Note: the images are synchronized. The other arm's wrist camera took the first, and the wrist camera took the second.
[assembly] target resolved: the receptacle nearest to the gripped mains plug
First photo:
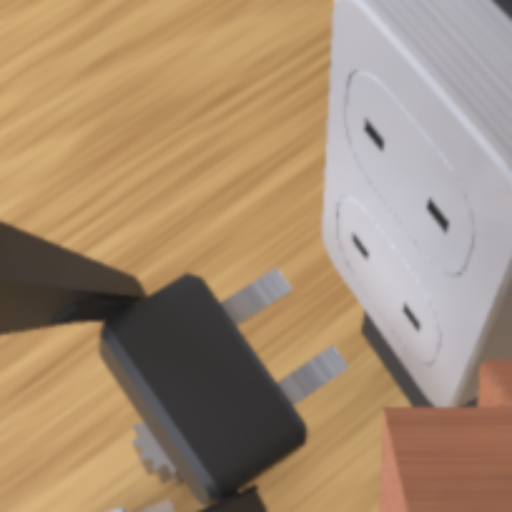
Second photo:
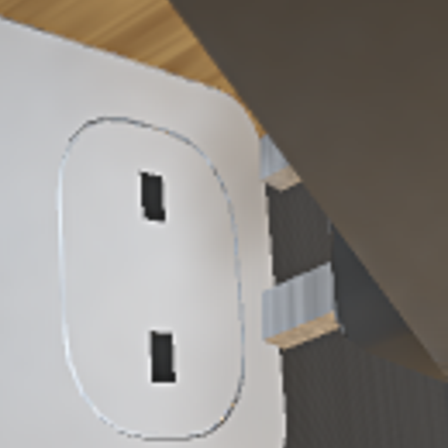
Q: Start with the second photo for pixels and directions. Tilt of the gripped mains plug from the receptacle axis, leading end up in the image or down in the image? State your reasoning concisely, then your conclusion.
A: Leading end at (269, 241)
10 mm back along its center line: (328, 213)
If it were straight, that would be at (333, 223)
The difference has a component of 10.5 px up in the image
At about 8.18 px/mm, that's 10.5 / 8.18 = 1.3 mm
Its rear end leans asin(1.3 / 10) = 7° that way, so its leading end points down in the image
Answer: Down

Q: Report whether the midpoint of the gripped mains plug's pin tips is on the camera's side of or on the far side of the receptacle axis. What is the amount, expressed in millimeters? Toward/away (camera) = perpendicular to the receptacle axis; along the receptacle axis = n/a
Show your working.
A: The second photo: leading end at (269, 241), receptacle at (157, 275)
The first photo: leading end at (311, 319), receptacle at (385, 281)
Let g be the gap along the axis, d the offset away from the second photo's camera, and s the offset downward in the second photo
s ≈ -0.5 mm
In the second photo it looks 14.3 mm out along the axis: 0.75 g + 0.66 d = 14.3
In the first photo it looks -0.6 mm across the axis (down is positive): 0.62 d - 0.79 s = -0.6
Solving: g = 20.5 mm, d = -1.6 mm
Answer: Camera's side, 1.6 mm

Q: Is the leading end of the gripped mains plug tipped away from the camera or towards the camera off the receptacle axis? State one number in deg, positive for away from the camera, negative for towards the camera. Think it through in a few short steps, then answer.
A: Leading end at (269, 241)
10 mm back along its center line: (328, 213)
If it were straight, that would be at (333, 223)
The difference has a component of 1.6 px towards the camera
At about 4.54 px/mm, that's 1.6 / 4.54 = 0.4 mm
Its rear end leans asin(0.4 / 10) = 2° that way, so its leading end points away from the camera
Answer: 2

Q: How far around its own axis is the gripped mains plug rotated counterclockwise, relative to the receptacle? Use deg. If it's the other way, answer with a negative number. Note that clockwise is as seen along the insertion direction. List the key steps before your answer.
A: Across its leading end, its midline runs from (267, 145) to (270, 346)
Matched to the receptacle, that would run from (250, 138) to (288, 350)
So it's rolled about 13° clockwise
Answer: -13
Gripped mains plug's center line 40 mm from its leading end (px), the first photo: (165, 413)
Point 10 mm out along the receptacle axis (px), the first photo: (349, 301)
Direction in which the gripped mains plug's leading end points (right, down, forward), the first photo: [0.81, -0.49, 0.32]
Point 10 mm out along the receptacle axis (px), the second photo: (214, 260)
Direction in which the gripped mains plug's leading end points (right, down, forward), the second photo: [-0.78, 0.37, 0.50]
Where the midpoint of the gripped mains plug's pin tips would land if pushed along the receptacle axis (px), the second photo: (148, 274)
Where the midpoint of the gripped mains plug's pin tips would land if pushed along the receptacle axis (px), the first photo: (386, 278)

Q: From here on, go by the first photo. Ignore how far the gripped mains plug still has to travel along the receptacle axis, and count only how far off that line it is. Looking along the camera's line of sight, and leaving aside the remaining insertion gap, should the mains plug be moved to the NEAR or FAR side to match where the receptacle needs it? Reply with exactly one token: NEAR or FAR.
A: FAR

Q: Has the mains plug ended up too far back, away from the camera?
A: No

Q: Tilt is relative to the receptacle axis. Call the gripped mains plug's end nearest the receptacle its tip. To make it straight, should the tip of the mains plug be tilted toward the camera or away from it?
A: The tip should be tilted 6° toward the camera.

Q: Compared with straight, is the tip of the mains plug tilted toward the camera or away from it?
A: The tip is tilted 6° away from the camera.
